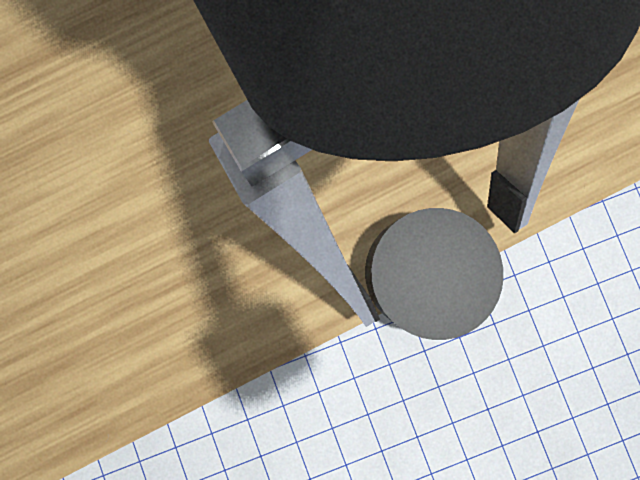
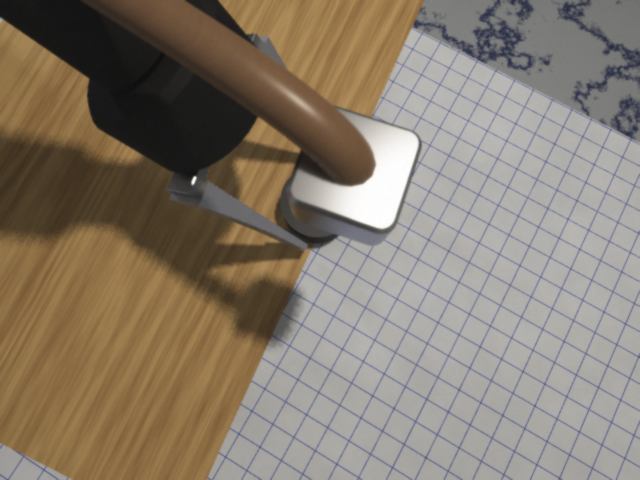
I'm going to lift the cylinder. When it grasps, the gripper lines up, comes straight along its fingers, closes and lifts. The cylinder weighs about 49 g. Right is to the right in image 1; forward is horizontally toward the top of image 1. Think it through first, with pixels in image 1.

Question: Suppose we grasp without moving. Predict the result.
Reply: Open fingertips: (369, 303) and (500, 220)
Their height above the table: 15 mm
Way in: clear.
The fingers overlap it by 16 mm from their tips.
Width at the pads: 52 mm
Once gripped, the pads press on it head-on.
Weight: about 49 g
Center of mass: (429, 272)
The pads can hold that.
Answer: It's held firmly, and lifts cleanly.
